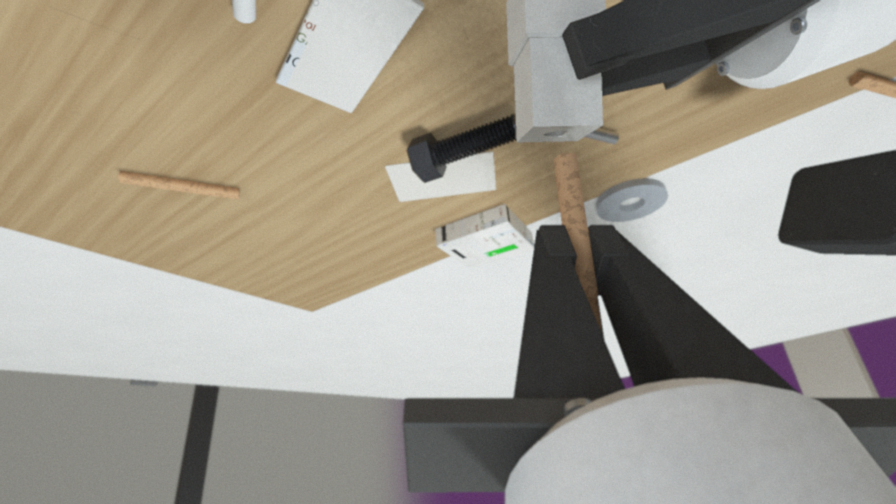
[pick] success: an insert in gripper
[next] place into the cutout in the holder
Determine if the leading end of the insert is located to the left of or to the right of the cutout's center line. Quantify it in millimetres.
Right, 2.6 mm

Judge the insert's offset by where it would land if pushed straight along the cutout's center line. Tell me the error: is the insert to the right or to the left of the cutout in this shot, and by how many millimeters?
To the right, 2.6 millimeters

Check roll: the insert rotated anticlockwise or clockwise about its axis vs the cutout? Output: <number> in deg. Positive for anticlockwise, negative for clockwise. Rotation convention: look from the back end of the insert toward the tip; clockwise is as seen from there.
-2.8

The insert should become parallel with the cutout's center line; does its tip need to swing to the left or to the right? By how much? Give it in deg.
Right, 4.5°

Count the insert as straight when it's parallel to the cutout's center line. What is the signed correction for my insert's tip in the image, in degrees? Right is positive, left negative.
4.5°

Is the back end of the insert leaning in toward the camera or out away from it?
toward

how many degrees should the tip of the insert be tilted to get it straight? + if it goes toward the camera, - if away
+26.1°

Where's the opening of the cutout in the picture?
(557, 134)

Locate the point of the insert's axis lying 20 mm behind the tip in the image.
(573, 213)

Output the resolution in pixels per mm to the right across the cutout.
3.1

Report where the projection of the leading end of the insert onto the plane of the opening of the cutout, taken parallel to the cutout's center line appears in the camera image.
(565, 133)
